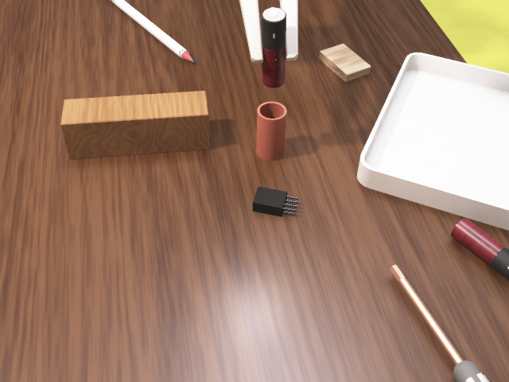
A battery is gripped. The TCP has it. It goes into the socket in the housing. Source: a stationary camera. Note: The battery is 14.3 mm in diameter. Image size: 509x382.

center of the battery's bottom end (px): [273, 80]
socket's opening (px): [272, 110]
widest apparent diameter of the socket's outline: 25 px
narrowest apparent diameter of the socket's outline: 15 px
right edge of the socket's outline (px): [284, 111]
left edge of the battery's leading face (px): [262, 80]
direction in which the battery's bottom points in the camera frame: [0.02, 0.62, 0.78]
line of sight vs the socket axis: 51.9°
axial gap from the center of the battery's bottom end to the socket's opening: 22.9 mm
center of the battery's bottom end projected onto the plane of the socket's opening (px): [272, 109]
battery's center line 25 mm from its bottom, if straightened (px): [275, 46]

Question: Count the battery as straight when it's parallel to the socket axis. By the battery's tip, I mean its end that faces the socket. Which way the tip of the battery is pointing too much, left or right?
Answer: It points too much to the right.

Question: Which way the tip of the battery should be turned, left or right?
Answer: It should be turned to the left.

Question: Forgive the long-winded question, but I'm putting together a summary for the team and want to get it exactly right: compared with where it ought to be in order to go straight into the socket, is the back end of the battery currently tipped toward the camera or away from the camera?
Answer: Toward

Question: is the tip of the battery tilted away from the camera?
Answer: yes
